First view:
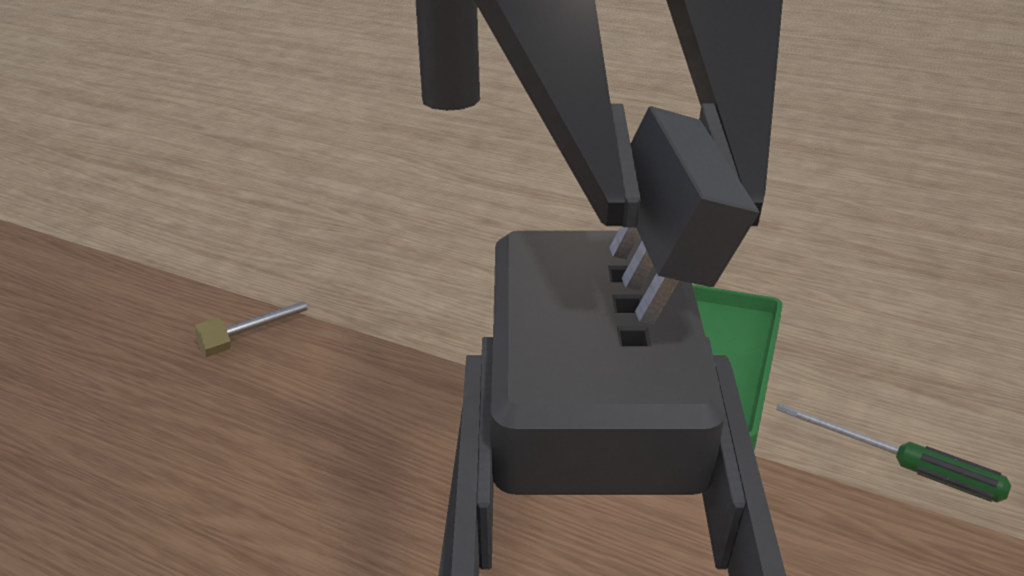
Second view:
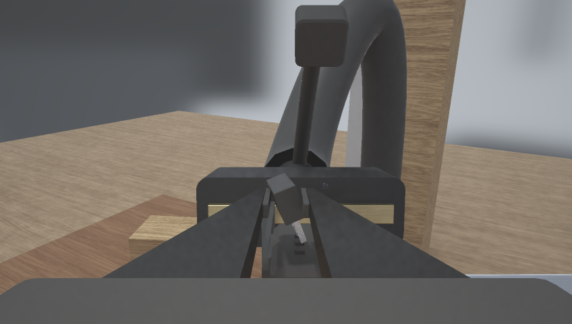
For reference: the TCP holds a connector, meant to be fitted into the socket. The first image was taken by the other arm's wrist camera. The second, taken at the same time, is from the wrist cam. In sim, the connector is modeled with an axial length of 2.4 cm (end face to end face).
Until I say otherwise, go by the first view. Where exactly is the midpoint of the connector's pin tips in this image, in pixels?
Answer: (630,284)
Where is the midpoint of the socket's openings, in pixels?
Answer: (628,303)
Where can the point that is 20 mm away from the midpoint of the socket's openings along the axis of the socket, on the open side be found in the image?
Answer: (638,194)
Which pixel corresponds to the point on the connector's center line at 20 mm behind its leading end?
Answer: (689,177)
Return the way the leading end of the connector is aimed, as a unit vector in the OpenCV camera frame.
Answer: [-0.35, 0.76, 0.55]
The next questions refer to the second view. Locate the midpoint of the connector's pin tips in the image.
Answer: (299,234)
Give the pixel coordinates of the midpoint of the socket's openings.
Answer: (299,243)
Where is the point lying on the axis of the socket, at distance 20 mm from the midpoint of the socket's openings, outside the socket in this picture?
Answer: (299,197)
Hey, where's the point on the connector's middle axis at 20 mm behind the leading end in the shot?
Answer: (282,191)
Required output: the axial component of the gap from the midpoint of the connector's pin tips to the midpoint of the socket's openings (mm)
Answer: 4.1 mm
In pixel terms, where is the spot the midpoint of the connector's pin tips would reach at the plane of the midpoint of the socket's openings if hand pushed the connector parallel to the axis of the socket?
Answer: (299,243)
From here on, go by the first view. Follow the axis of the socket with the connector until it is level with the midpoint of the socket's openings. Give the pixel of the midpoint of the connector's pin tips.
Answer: (628,305)
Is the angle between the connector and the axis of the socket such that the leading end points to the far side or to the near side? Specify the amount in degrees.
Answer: Near side, 4 deg
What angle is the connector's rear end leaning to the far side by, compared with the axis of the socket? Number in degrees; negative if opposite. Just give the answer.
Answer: 4
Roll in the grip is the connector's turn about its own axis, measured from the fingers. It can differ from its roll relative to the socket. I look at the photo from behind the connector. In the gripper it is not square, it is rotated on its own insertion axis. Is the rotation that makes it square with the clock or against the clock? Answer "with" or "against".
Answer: with
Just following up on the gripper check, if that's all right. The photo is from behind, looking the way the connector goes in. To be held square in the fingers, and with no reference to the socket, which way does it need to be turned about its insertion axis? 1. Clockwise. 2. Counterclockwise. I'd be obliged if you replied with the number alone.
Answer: 1
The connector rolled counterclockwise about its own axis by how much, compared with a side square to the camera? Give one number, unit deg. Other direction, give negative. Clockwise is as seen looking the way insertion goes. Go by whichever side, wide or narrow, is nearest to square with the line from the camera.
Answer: 31
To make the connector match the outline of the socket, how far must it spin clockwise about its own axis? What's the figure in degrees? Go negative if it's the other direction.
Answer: 10
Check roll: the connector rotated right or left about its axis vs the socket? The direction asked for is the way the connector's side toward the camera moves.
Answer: Right
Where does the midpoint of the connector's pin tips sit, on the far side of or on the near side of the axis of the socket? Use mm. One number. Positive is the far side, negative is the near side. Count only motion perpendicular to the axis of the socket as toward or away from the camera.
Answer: -0.4
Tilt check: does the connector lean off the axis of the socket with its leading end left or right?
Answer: Left
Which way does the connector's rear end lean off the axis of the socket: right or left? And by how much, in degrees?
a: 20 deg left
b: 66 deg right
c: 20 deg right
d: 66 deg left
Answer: c
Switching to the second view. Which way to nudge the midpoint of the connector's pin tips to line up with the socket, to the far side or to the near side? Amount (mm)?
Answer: Near side, 0.4 mm
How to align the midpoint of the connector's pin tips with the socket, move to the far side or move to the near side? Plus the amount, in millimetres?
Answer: Near side, 0.4 mm
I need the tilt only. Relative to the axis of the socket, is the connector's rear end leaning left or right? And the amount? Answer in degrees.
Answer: Left, 20 deg
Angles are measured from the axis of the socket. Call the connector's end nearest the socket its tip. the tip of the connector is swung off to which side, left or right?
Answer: right
